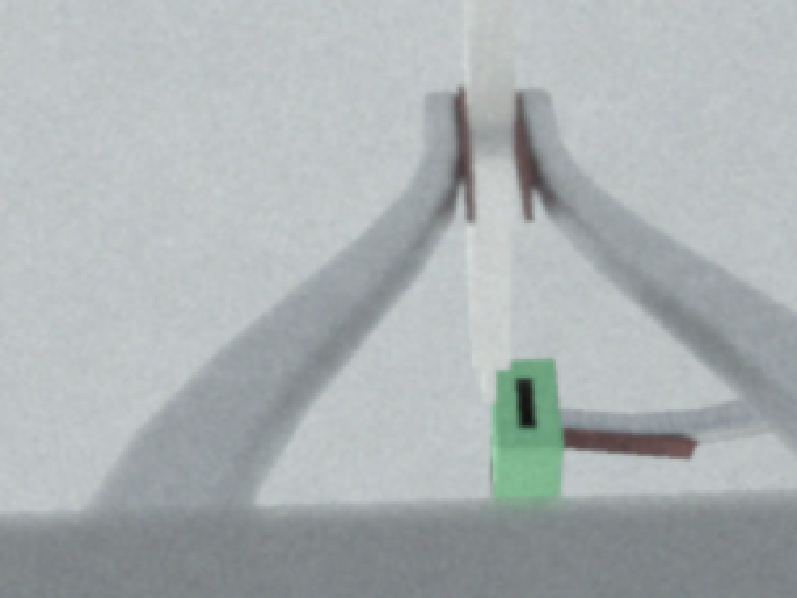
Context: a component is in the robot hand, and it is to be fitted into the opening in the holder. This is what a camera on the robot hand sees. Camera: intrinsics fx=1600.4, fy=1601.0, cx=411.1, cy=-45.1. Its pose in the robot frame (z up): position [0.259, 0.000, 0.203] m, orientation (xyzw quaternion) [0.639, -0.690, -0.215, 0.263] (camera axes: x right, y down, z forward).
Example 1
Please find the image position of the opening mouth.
[526, 402]

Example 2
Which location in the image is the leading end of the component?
[488, 379]

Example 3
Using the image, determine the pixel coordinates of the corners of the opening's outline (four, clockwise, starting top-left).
[514, 377], [533, 377], [537, 428], [518, 429]

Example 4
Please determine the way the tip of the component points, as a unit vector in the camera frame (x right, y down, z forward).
[0.03, 0.75, 0.66]

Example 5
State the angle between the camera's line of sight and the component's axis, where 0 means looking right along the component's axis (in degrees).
34°

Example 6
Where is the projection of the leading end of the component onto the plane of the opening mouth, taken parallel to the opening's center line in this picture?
[488, 432]

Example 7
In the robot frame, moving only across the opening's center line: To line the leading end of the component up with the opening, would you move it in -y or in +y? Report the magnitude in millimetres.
-y, 5 mm

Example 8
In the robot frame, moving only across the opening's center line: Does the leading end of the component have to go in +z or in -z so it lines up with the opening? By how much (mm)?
-z, 4 mm

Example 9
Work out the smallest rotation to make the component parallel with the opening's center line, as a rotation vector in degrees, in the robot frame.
[0, 0, 0]

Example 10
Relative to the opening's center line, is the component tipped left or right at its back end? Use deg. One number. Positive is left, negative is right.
0

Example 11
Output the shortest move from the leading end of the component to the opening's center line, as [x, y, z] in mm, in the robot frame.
[0.1, -5.3, -3.7]

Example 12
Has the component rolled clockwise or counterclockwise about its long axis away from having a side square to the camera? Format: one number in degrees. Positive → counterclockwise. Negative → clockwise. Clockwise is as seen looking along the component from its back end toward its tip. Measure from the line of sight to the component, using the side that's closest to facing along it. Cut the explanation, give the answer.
3

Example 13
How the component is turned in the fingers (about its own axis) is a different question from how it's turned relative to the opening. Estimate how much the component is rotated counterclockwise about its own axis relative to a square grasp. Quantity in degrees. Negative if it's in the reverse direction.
0

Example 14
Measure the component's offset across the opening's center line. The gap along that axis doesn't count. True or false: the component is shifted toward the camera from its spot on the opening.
True

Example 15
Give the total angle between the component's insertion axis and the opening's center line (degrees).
0°
